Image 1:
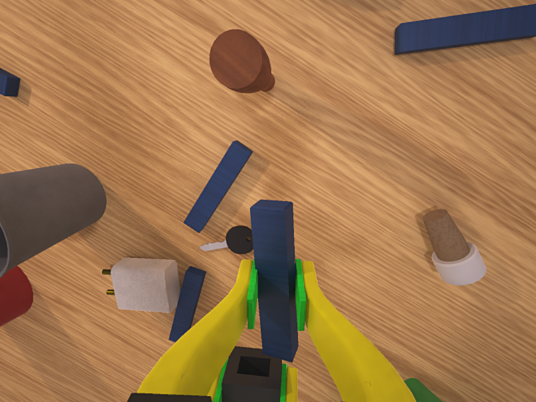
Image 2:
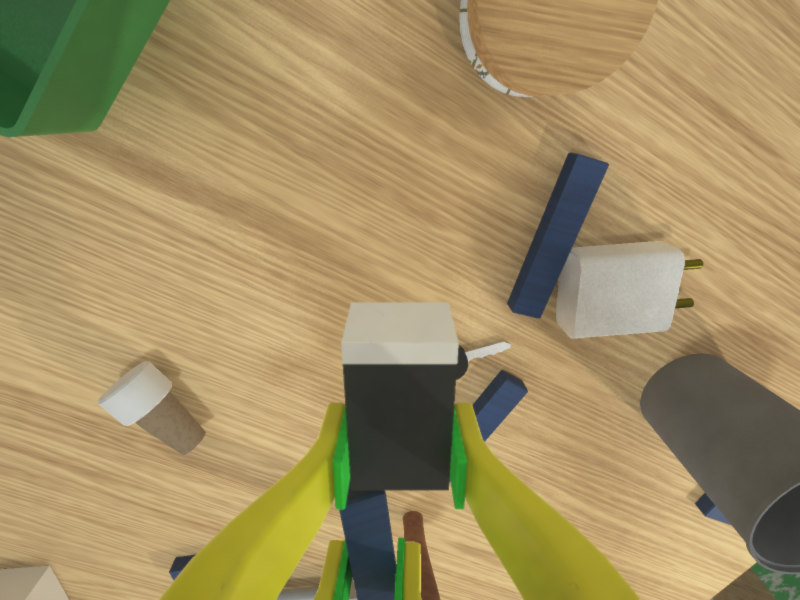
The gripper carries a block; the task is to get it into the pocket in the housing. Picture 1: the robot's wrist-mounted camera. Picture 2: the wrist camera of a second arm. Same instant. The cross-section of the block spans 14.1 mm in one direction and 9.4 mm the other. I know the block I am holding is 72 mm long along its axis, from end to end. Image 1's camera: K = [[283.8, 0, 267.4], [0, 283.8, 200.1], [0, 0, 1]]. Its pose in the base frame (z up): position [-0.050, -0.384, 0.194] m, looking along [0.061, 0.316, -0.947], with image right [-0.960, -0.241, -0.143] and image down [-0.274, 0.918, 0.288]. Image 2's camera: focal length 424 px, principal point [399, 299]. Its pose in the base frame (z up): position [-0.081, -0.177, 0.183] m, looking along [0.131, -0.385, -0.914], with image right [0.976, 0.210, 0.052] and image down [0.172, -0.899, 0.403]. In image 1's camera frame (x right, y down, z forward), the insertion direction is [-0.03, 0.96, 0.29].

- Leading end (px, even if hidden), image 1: [280, 351]
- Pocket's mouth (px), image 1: [254, 365]
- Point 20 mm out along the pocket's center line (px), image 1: [255, 331]
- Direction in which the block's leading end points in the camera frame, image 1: [0.06, 0.95, 0.31]
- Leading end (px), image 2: [359, 487]
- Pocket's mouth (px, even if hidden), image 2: [399, 460]
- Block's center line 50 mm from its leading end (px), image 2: [378, 596]
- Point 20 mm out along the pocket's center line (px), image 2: [399, 508]
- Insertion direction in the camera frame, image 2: [0.00, -0.91, -0.41]
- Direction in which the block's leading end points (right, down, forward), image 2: [-0.10, -0.92, -0.38]
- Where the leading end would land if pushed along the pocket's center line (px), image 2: [357, 460]
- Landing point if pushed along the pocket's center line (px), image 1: [279, 369]
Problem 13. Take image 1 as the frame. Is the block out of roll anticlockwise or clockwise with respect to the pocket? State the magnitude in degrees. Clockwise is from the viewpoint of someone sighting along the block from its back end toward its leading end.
Clockwise, 17.4°
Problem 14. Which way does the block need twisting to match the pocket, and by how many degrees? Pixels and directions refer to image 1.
Counterclockwise, 17.4°
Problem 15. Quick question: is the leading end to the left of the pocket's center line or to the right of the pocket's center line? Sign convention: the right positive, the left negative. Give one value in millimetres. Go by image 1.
+12.2
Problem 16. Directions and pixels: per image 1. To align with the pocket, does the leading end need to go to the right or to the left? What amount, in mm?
Left, 12.2 mm
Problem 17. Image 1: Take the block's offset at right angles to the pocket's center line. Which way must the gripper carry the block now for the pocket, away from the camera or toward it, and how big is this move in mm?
Away from the camera, 0.9 mm.
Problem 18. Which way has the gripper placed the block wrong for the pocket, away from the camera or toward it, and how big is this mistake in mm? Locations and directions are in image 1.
Toward the camera, 0.9 mm.
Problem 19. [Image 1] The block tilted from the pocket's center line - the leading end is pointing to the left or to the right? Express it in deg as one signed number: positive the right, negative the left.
+5.6
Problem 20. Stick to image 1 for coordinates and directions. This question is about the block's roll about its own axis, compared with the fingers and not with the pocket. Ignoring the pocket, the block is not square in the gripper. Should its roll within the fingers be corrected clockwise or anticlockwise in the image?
Anticlockwise
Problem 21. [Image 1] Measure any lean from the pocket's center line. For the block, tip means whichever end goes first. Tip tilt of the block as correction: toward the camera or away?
As correction, the tip should be tilted 1.8° toward the camera.
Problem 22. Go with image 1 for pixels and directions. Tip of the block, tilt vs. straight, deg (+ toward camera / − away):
-1.8°
